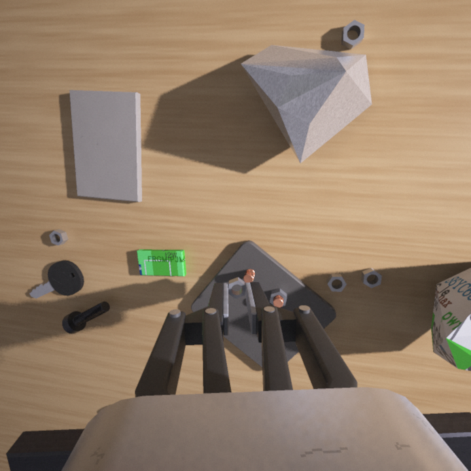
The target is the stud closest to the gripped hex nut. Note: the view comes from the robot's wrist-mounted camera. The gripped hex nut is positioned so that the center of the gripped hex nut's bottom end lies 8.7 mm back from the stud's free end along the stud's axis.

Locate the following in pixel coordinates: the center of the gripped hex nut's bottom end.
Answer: (236, 286)

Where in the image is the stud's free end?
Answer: (248, 279)

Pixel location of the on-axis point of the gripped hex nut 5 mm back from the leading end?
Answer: (236, 289)

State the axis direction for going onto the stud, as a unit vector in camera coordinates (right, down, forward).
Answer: [0.16, -0.23, 0.96]

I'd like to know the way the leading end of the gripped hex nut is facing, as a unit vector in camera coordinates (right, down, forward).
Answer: [-0.04, -0.22, 0.97]

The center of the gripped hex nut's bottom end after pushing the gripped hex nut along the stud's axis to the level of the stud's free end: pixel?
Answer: (238, 280)

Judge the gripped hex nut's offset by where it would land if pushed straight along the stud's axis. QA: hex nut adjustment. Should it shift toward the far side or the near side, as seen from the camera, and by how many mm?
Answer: Near side, 2.6 mm

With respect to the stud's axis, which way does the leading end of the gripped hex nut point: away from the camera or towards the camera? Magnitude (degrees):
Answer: Hard to tell from this view: probably between 1° towards and 29° away. A closer look or another angle would help.

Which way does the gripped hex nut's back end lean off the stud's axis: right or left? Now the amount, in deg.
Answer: Hard to tell from this view: probably between 5° left and 23° right. I'd look again from closer, or from another side.

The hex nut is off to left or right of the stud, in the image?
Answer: Left

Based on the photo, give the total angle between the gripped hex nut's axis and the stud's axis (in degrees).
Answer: 12
